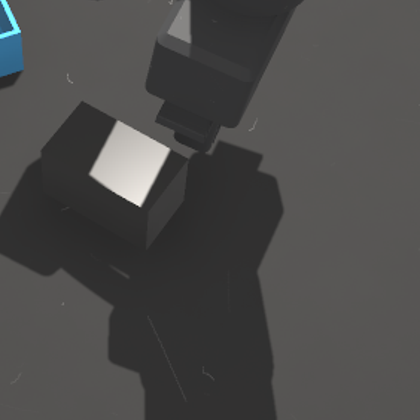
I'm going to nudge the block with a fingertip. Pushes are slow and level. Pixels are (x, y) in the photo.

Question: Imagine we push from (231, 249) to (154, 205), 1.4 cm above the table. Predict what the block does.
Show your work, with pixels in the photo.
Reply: In the photo, it goes mostly left.
The center of mass is at (113, 176). Projected to the push's height, it's at (113, 183).
The push's line passes through the center of mass.
Pushing left, through the center of mass, slides it with almost no turn.
Answer: It slides along with almost no turn.
